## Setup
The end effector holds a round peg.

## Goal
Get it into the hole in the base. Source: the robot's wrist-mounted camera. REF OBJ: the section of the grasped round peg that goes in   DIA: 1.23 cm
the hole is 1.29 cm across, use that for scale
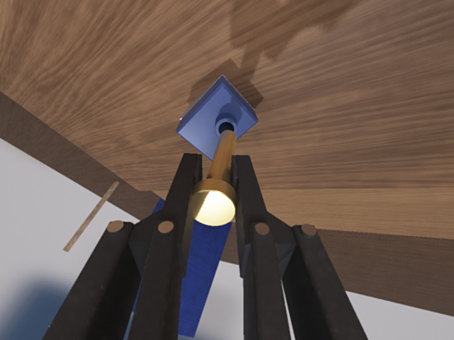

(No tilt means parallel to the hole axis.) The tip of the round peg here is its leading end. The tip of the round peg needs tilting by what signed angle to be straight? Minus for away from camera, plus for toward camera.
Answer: +2°

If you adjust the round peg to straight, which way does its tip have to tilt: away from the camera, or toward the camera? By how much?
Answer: Toward the camera, 2 degrees

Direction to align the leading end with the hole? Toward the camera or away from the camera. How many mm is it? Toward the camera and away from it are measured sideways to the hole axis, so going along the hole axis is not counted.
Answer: away, 0.8 mm
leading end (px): [228, 137]
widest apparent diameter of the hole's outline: 16 px
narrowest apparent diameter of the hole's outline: 15 px
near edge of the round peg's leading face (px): [227, 130]
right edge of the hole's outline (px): [234, 129]
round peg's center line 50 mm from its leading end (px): [218, 177]
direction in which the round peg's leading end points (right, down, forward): [0.10, -0.56, 0.82]
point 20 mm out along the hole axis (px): [226, 140]
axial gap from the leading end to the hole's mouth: 17.0 mm
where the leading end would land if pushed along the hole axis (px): [227, 128]
